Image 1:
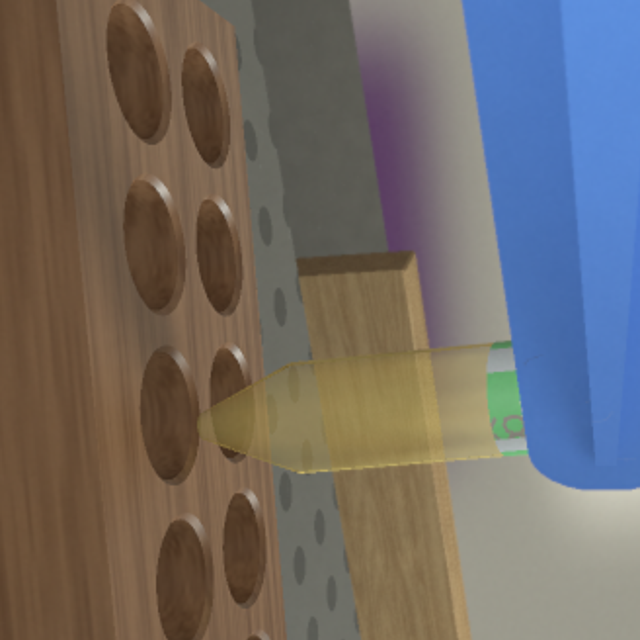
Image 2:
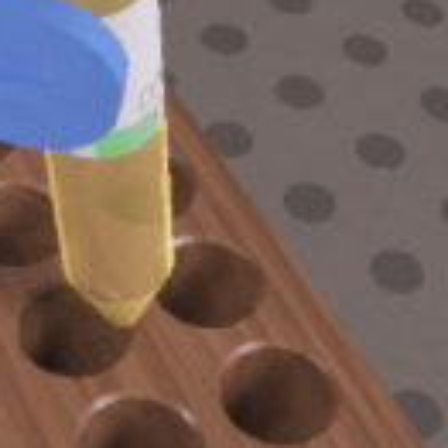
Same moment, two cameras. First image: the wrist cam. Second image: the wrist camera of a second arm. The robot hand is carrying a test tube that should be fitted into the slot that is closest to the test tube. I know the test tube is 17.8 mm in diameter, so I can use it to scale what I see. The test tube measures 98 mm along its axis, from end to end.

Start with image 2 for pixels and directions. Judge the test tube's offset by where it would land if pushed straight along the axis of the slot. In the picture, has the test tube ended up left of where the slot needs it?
No

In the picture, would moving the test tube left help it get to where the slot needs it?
Yes

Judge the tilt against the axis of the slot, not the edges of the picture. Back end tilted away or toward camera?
toward

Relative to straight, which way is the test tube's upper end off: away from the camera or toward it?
Its upper end is off toward the camera.

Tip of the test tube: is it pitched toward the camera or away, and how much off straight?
Away, 2°

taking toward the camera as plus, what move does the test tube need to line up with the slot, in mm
+2 mm

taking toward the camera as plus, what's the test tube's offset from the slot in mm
-2 mm

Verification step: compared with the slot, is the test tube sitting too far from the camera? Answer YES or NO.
YES

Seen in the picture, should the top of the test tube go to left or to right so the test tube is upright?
right

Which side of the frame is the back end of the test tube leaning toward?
Left
